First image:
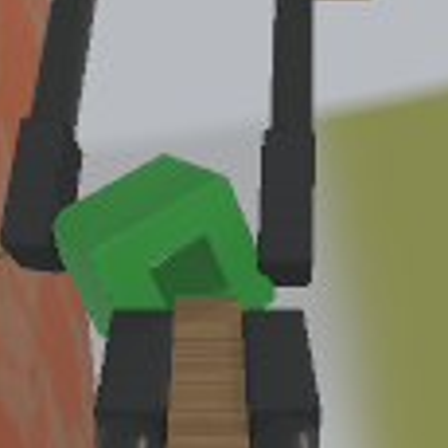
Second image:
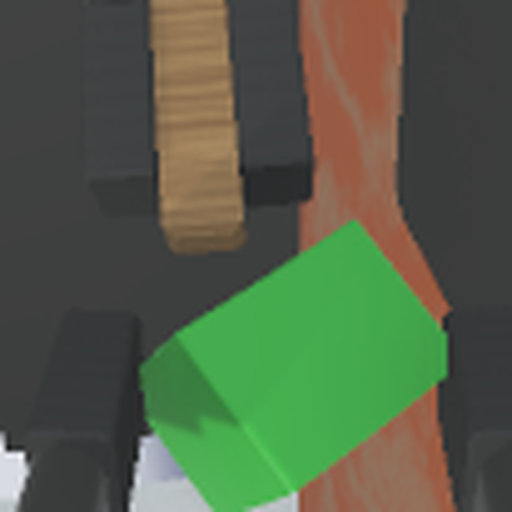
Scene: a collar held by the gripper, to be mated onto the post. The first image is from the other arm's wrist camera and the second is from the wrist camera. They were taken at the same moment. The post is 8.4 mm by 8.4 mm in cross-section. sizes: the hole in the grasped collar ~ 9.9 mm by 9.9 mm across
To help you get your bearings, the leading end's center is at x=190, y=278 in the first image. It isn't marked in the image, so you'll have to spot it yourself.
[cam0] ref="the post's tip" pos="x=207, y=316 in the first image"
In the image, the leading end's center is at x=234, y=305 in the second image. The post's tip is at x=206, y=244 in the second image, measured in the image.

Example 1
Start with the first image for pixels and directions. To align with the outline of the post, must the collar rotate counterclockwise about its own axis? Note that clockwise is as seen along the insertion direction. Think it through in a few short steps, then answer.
Across its leading end, its midline runs from x=122, y=320 to x=253, y=238
Matched to the post, that would run from x=115, y=294 to x=259, y=262
So it's rolled about 20° clockwise
Answer: Yes

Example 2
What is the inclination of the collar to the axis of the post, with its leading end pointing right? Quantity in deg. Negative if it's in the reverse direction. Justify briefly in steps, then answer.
Leading end at x=190, y=278
10 mm back along its center line: x=157, y=260
If it were straight, that would be at x=191, y=246
The difference has a component of 33.3 px left
At about 6.72 px/mm, that's 33.3 / 6.72 = 5.0 mm
Its tail end leans asin(5.0 / 10) = 30° that way, so its leading end points right
Answer: 30

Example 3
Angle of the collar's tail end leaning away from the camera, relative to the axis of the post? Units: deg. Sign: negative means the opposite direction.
12

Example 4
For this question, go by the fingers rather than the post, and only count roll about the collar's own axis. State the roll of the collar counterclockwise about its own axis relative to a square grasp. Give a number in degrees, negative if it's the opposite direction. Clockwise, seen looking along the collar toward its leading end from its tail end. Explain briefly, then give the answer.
Across its leading end, its midline runs from x=122, y=320 to x=253, y=238
Square in the fingers, that would run from x=115, y=289 to x=259, y=267
So it's rolled about 25° clockwise
Answer: -25

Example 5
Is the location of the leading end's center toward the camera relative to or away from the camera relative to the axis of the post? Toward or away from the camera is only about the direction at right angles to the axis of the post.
Toward
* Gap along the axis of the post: 7.4 mm
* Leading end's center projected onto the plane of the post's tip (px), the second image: x=228, y=237
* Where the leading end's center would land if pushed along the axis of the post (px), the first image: x=189, y=306

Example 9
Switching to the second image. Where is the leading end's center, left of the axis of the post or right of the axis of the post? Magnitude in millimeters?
2.4 mm right
